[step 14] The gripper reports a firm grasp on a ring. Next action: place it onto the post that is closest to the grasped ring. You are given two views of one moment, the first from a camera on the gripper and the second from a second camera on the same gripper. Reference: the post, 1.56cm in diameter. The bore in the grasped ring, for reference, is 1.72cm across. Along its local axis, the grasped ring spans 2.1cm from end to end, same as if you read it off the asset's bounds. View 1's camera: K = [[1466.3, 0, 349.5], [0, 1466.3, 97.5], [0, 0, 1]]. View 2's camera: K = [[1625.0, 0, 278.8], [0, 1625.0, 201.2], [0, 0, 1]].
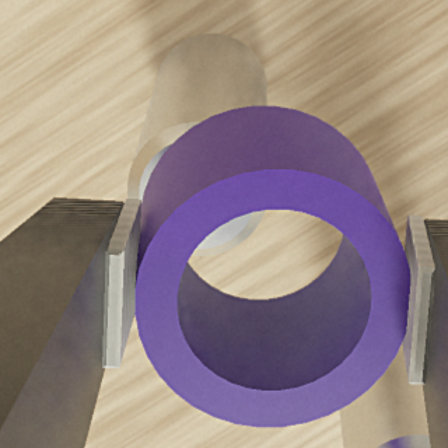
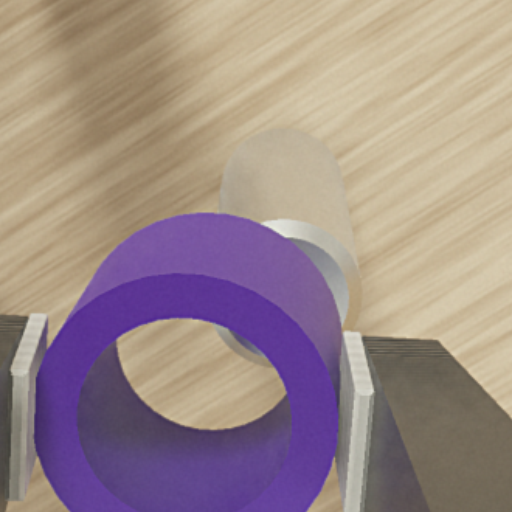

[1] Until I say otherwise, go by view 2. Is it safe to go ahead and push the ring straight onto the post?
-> Not yet. Swing the ring's back end 3 deg right, pivoting on its leading end. Move the ring 6.9 mm right and 1.0 mm towards the camera. Then push it straight on.
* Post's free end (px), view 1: (197, 194)
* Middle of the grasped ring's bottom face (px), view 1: (261, 220)
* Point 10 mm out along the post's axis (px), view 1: (193, 224)
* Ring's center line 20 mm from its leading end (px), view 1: (274, 297)
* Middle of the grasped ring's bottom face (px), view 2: (209, 341)
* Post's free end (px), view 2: (284, 299)
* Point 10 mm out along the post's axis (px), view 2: (284, 331)
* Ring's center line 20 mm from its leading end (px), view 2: (185, 417)
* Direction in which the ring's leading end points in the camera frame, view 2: [0.06, -0.22, 0.97]
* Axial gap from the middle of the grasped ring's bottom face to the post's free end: 11.0 mm
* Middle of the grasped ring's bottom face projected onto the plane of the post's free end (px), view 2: (214, 305)
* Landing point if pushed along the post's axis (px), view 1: (261, 187)
